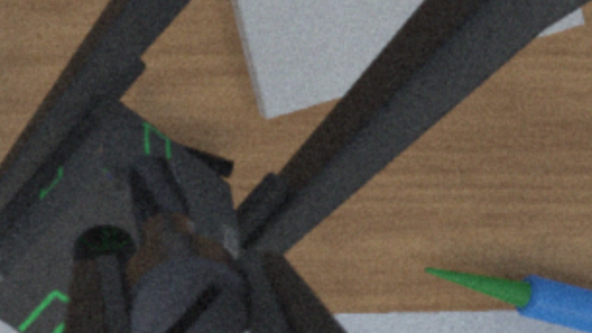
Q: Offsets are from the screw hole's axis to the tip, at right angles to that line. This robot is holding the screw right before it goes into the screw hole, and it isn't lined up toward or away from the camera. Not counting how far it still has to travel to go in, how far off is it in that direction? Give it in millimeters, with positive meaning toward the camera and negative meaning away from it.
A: +9.8 mm

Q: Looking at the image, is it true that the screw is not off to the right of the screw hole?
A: No

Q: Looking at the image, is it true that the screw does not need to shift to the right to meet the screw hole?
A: Yes

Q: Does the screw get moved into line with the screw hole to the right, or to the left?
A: left

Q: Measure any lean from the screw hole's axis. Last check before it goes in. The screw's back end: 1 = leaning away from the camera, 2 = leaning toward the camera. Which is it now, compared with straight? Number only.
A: 2

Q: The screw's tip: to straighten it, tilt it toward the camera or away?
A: Toward, by 3°.

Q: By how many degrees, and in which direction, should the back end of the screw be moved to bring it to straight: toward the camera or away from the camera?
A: 3°, away from the camera

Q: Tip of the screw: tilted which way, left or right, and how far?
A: 5° to the left
